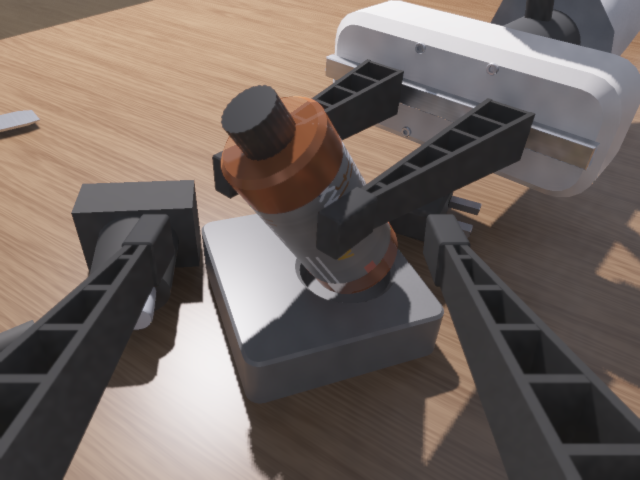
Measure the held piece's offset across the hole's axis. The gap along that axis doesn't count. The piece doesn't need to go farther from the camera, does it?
Yes, it does.
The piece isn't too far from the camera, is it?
No, it isn't.
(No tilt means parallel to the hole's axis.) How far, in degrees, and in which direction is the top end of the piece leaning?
24.7° to the left
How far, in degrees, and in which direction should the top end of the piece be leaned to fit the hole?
24.7° to the right
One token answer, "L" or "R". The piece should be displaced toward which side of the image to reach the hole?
L
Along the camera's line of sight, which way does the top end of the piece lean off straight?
Toward the camera
